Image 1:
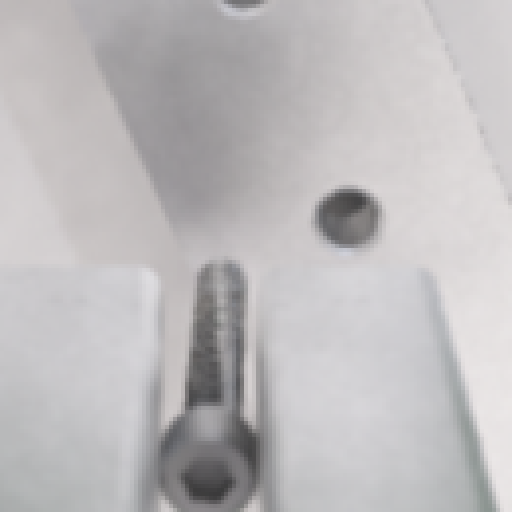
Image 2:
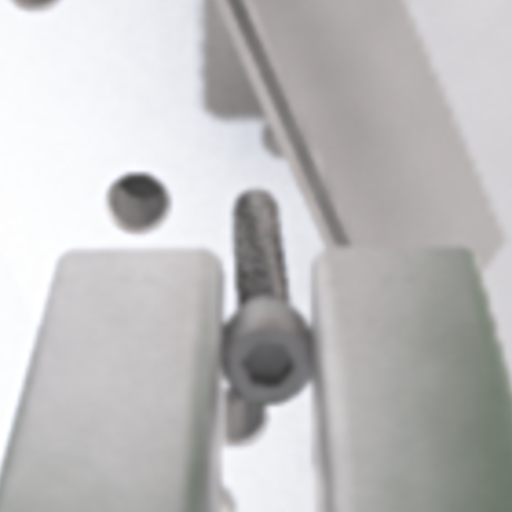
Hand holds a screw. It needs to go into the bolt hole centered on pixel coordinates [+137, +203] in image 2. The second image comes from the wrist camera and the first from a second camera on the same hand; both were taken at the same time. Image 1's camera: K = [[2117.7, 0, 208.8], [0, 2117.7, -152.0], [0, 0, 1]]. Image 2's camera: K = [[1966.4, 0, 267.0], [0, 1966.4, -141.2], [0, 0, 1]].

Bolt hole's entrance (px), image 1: (348, 222)
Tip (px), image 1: (222, 280)
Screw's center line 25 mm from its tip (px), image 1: (210, 441)
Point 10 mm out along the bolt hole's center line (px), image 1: (357, 271)
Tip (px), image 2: (255, 209)
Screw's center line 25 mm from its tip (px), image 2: (265, 335)
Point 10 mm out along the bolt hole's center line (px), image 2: (129, 249)
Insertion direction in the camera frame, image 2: [0.00, -0.19, 0.98]
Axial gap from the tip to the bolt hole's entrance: 6.8 mm
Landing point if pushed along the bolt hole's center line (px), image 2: (255, 180)
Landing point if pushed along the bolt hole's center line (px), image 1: (222, 247)

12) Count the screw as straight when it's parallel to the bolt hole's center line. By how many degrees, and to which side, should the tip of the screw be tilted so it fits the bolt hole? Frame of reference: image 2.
2° to the right

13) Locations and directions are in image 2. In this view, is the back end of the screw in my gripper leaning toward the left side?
No

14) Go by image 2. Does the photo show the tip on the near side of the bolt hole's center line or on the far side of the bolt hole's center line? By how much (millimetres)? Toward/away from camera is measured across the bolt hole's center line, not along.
Near side, 3.1 mm

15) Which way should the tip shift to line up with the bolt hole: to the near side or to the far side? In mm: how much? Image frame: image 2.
Far side, 3.1 mm

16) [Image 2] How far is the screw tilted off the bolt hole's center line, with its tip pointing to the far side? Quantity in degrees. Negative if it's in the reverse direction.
1

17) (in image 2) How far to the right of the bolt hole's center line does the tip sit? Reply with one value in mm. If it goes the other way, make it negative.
9.7

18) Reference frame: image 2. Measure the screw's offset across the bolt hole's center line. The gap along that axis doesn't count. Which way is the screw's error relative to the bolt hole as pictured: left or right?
Right

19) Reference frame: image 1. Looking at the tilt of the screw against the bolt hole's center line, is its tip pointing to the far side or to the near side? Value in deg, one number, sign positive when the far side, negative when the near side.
-1

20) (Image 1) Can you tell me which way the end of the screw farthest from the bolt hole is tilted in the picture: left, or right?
Left

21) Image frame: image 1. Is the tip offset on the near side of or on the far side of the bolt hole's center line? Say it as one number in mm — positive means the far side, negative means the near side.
1.1
